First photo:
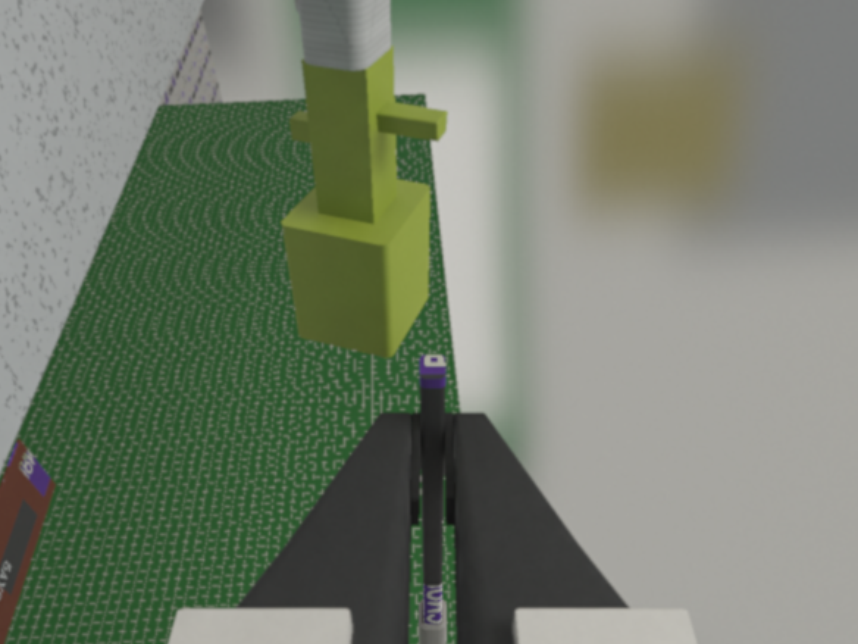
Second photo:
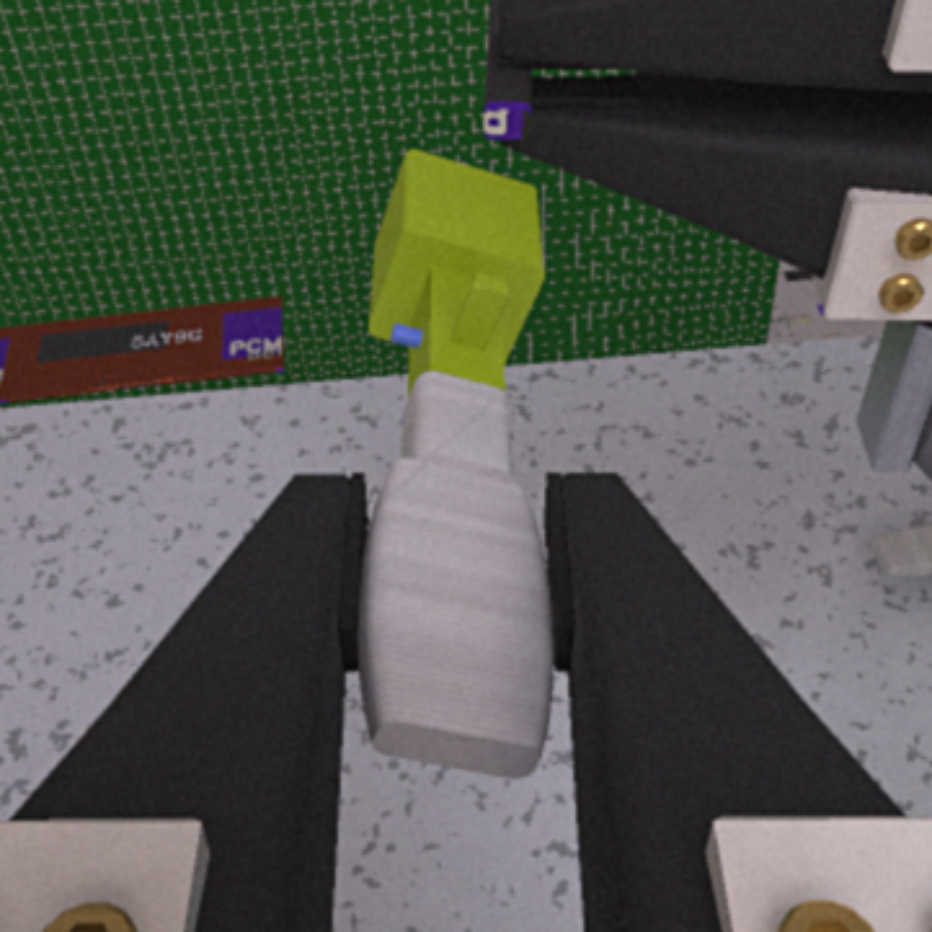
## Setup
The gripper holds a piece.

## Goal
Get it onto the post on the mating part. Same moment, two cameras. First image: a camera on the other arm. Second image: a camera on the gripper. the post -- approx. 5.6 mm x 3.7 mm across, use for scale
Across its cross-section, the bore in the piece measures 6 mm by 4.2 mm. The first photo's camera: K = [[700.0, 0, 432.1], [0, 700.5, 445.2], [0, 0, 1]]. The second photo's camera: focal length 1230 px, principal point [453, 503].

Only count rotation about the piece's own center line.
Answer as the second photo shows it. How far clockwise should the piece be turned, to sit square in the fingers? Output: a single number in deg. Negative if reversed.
-19

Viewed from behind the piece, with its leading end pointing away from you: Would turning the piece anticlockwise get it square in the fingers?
Yes

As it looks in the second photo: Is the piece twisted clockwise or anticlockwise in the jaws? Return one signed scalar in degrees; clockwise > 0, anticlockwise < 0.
19
